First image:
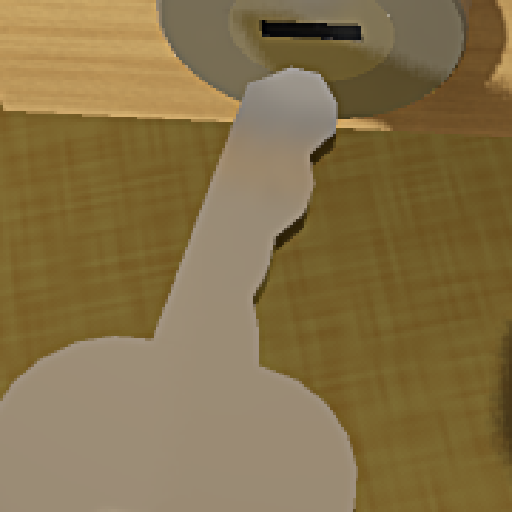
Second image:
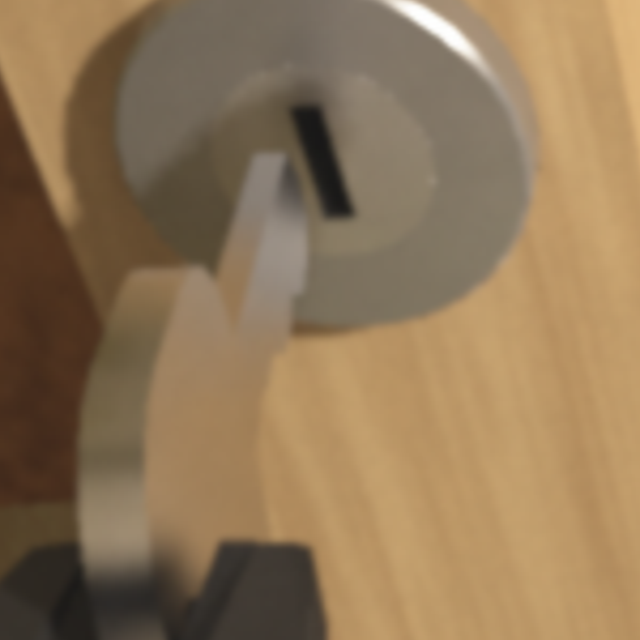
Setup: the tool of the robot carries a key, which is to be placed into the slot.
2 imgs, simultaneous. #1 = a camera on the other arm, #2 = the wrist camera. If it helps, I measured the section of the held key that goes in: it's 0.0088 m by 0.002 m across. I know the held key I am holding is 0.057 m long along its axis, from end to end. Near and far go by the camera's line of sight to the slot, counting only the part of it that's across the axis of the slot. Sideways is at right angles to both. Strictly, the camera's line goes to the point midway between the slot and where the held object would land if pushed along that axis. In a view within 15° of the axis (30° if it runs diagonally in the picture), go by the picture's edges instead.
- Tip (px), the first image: (305, 78)
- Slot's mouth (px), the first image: (311, 30)
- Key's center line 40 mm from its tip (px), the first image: (167, 481)
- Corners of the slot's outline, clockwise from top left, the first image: (259, 19), (361, 24), (362, 40), (261, 35)
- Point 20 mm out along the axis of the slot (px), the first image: (284, 223)
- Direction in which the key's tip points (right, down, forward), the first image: [0.23, -0.66, 0.72]
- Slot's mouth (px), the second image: (323, 162)
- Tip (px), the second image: (287, 197)
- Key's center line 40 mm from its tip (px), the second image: (197, 517)
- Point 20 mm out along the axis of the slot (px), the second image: (263, 341)
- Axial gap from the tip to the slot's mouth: 4 mm
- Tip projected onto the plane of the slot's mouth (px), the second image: (299, 162)
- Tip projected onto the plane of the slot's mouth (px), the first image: (310, 41)
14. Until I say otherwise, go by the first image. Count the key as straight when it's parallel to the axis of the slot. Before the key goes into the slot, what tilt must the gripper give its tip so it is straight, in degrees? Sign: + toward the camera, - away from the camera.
+5°
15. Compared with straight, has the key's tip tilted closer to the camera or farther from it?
Farther from the camera.
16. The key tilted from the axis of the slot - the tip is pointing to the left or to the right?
Right
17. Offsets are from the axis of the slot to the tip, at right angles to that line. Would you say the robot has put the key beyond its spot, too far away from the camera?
Yes
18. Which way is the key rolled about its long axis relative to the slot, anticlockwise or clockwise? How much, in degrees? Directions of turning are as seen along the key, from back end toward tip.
Clockwise, 5°
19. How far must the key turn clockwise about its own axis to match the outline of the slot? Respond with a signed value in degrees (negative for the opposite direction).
-5
